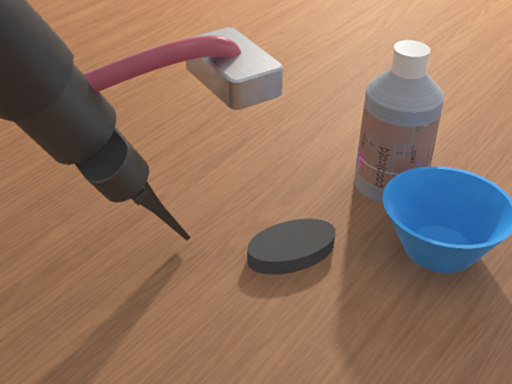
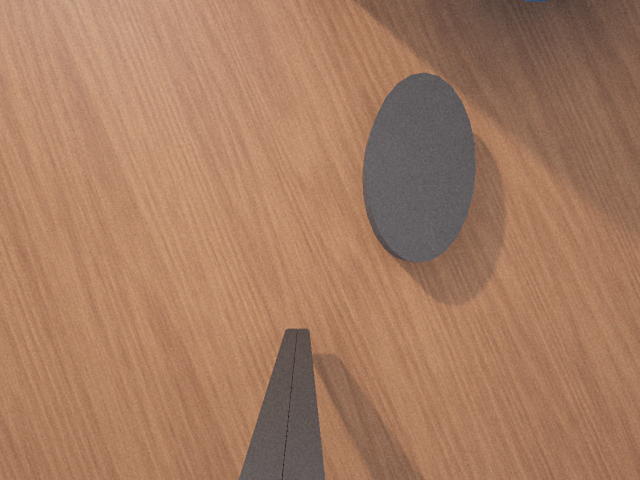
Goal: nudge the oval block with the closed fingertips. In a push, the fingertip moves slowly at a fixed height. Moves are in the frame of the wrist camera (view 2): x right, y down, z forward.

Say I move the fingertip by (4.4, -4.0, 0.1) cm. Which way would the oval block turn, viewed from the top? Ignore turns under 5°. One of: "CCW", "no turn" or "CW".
CCW
